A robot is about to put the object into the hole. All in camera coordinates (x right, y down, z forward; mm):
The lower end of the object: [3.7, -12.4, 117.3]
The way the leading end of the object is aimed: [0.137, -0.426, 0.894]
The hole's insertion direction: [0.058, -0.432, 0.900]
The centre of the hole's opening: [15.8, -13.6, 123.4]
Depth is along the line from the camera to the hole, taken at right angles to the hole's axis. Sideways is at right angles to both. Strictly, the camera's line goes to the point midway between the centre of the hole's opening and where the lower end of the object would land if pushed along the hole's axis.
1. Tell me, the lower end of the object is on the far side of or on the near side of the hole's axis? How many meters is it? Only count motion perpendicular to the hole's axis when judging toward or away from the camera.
0.0024 m to the near side

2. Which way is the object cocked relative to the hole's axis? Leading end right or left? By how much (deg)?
5 degrees right

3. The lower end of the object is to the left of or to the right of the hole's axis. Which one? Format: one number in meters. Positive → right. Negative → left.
-0.0116

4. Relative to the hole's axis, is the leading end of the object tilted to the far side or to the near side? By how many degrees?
0 degrees
